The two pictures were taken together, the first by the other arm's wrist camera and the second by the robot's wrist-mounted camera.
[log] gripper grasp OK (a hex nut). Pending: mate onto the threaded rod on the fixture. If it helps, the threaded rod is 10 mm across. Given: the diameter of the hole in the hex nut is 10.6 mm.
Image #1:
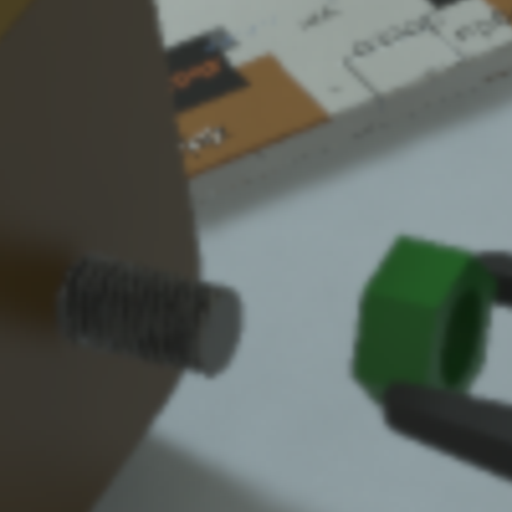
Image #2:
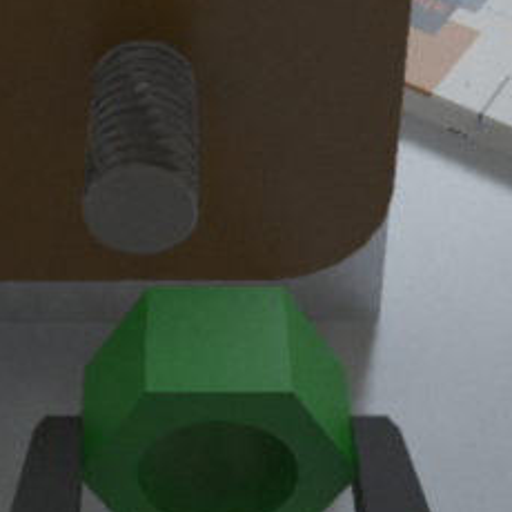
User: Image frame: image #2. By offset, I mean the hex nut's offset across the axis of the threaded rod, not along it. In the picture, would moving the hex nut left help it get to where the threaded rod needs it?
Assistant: Yes

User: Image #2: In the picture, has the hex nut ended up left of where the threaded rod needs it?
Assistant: No

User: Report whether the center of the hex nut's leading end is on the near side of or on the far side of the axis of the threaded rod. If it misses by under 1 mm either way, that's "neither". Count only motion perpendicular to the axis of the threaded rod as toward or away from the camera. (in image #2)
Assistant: near side

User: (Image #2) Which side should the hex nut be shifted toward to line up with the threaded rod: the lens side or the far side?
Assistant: the far side
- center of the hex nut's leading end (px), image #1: (386, 320)
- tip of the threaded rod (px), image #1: (223, 333)
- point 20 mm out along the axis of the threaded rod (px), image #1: (398, 376)
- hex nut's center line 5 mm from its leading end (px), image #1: (430, 330)
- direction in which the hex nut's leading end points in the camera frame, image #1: [-0.93, -0.23, 0.27]
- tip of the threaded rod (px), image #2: (140, 213)
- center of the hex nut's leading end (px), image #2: (213, 364)
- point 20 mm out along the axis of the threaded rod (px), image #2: (135, 429)
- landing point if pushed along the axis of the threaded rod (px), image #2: (207, 196)
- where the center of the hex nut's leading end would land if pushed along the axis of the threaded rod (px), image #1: (245, 286)

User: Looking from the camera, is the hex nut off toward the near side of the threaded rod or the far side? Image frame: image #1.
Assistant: Far side

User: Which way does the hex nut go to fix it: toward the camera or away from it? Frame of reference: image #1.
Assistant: Toward the camera, 2.5 mm.
